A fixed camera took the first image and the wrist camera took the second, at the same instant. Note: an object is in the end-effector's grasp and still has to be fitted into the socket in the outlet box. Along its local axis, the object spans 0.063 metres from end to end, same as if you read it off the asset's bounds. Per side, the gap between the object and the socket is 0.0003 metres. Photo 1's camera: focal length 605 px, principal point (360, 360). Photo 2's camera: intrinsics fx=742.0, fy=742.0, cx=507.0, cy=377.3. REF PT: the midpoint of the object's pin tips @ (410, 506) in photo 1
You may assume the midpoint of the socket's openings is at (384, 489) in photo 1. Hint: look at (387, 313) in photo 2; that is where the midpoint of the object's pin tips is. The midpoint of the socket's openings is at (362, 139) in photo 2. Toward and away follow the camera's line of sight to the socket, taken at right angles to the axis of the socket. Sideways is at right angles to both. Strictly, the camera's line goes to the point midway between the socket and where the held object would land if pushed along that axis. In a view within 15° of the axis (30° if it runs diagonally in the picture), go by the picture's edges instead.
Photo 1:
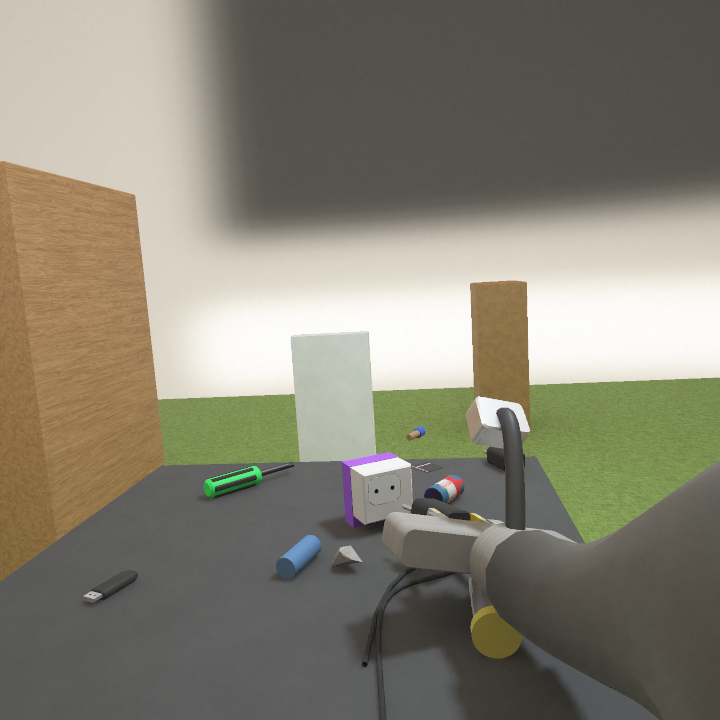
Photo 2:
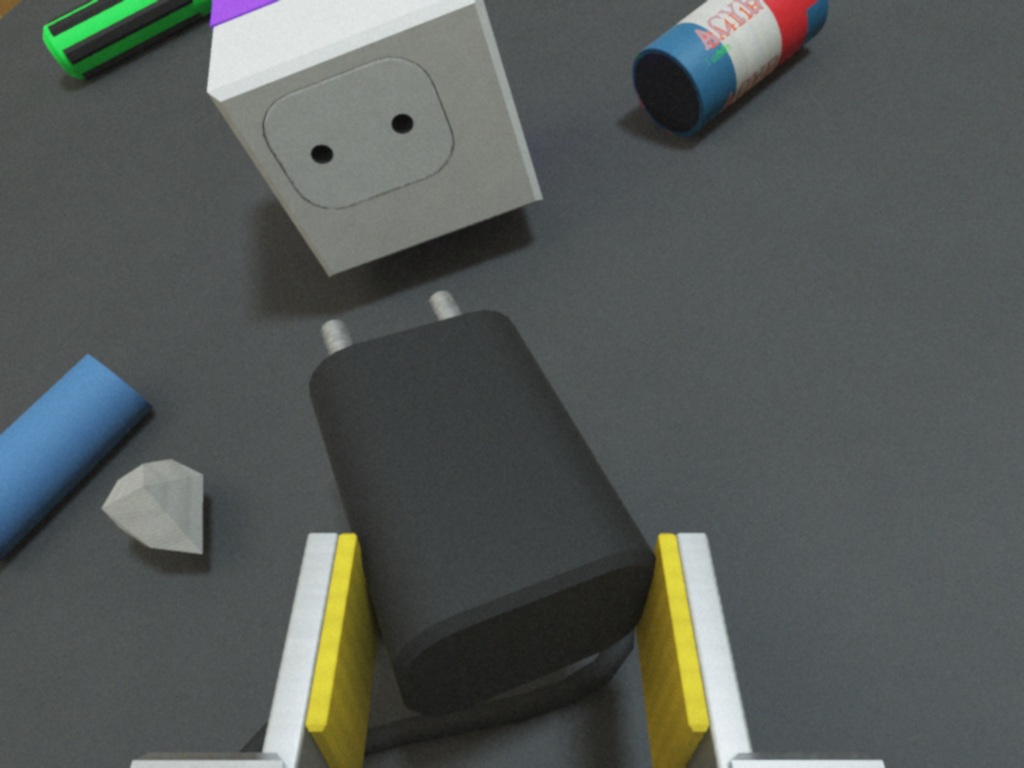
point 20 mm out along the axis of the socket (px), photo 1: (393, 495)
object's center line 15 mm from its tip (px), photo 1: (421, 510)
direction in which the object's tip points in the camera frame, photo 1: [-0.59, -0.08, 0.80]
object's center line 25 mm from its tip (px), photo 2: (433, 415)
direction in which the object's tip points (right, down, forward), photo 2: [-0.38, -0.68, 0.63]
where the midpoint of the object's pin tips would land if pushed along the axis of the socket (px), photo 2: (362, 139)
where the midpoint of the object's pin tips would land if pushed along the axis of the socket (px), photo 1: (384, 489)

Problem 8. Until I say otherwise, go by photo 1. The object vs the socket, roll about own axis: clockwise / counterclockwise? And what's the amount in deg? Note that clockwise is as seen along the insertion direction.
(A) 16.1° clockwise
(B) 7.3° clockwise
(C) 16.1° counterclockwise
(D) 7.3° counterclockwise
A

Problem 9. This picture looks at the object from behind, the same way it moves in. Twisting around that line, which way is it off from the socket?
Clockwise.

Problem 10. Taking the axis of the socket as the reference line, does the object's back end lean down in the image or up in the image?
up

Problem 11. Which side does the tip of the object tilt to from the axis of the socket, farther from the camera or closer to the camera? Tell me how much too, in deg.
8.6° closer

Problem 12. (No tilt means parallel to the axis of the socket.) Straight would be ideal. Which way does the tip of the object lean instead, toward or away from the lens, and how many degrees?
Toward the lens, 8.6°
